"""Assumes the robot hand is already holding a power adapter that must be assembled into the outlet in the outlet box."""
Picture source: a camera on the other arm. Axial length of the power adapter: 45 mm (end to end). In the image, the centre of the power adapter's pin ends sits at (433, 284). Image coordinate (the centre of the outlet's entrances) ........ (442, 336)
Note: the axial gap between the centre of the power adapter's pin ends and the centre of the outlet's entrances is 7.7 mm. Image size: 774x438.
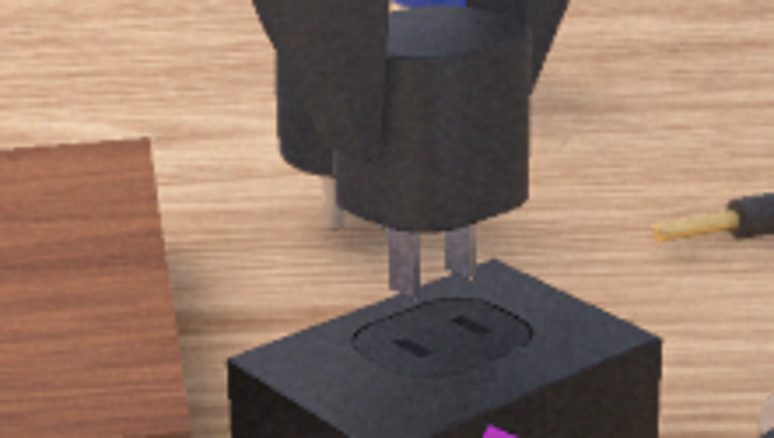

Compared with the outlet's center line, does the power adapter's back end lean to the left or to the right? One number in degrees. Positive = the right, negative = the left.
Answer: -1
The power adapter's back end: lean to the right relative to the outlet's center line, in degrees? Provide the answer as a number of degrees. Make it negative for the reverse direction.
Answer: -1
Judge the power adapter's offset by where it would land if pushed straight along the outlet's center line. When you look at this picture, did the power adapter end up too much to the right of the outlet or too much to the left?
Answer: left
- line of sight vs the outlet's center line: 62°
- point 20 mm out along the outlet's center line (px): (442, 229)
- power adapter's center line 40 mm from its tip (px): (429, 56)
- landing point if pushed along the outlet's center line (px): (433, 324)
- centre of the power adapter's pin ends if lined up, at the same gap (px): (442, 295)
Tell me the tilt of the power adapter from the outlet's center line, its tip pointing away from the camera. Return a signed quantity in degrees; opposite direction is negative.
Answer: -4
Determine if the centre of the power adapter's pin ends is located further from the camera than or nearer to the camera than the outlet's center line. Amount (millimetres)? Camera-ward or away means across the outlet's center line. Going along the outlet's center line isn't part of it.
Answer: further, 4.3 mm
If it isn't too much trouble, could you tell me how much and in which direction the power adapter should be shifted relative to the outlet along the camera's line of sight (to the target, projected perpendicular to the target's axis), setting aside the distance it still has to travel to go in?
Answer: 4.3 mm toward the camera
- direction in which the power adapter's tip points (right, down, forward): [0.08, 0.93, 0.37]
